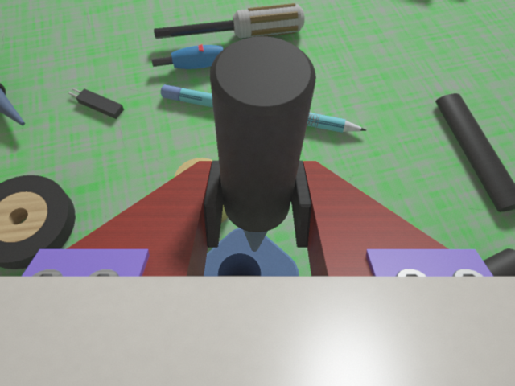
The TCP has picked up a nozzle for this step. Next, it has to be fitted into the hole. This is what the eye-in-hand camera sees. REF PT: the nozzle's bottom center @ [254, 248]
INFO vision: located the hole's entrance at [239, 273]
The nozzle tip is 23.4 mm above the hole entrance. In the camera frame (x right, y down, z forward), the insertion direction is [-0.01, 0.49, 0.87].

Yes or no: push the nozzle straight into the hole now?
No. Shift the nozzle 5.3 mm left. Then push it straight in.

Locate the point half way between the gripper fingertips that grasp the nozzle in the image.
[257, 179]

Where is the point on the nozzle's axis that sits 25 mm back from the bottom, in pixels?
[256, 213]

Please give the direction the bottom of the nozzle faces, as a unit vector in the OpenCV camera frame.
[-0.02, 0.48, 0.88]

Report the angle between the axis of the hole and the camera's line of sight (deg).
18°

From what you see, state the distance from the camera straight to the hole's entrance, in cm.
15.2 cm

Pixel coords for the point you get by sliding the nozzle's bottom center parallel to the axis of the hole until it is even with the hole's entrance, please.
[254, 272]

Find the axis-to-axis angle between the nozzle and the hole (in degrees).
1°
